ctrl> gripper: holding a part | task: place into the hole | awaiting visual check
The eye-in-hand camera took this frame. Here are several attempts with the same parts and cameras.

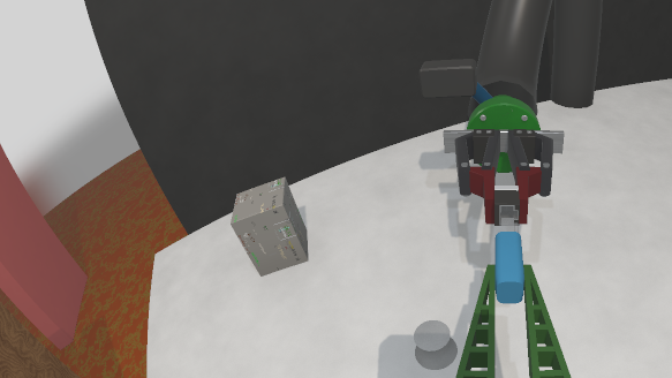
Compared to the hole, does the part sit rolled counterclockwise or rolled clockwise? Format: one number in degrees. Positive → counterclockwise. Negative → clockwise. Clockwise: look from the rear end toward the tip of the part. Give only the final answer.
0

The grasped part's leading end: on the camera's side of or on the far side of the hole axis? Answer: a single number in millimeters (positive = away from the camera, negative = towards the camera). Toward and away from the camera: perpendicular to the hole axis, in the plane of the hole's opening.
0.0

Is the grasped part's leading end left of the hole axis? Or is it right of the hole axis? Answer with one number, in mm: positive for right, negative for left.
0.0

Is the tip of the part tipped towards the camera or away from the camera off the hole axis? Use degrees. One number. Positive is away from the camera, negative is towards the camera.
0

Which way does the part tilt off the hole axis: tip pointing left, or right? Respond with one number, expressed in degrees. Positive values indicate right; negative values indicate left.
0

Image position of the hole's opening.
(507, 215)

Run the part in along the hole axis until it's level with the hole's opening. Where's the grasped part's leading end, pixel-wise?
(507, 215)

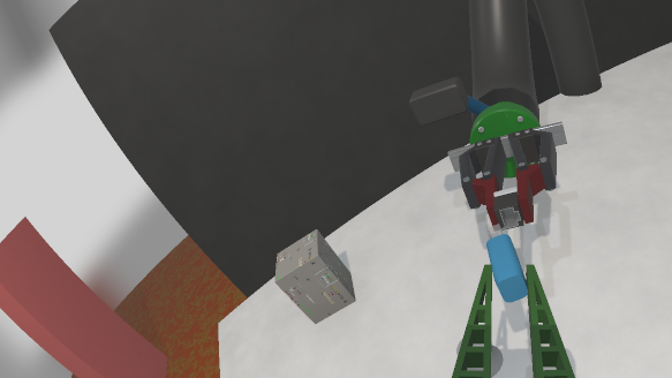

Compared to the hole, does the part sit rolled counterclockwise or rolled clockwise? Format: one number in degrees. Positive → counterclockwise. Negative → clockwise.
4

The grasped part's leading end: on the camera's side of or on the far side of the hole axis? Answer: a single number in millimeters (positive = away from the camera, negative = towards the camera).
1.5

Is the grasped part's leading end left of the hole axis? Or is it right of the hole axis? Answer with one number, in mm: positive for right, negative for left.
-6.9

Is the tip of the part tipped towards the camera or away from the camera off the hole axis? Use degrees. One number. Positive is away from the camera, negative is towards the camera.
6

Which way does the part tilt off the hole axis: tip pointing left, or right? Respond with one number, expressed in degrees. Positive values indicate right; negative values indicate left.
-8

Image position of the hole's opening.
(509, 218)

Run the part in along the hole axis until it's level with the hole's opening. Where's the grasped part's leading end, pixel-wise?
(497, 220)

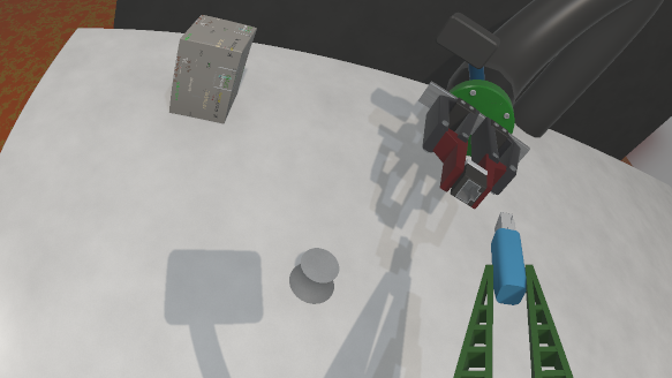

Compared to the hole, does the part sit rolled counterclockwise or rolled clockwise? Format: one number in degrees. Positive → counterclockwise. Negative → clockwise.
21

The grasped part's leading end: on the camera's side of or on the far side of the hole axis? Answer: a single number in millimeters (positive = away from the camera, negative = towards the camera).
10.3

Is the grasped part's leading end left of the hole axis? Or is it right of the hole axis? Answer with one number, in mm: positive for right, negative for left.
19.8

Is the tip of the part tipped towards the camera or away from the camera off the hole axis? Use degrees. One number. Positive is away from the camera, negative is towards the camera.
-5

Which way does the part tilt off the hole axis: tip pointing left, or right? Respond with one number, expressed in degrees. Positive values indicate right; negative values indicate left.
-3

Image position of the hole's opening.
(468, 191)

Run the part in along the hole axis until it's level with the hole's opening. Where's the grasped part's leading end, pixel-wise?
(503, 209)
